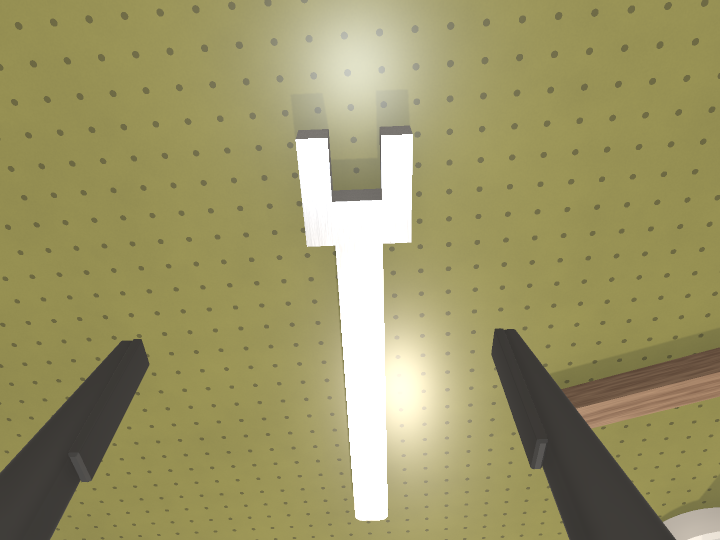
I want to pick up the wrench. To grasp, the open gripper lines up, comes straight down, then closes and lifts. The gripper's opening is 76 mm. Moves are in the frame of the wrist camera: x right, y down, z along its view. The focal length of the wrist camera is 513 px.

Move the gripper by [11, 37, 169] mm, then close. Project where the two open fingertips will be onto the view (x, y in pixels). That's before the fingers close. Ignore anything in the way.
[295, 370] and [433, 366]

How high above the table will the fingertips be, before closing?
7 mm

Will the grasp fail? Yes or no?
No
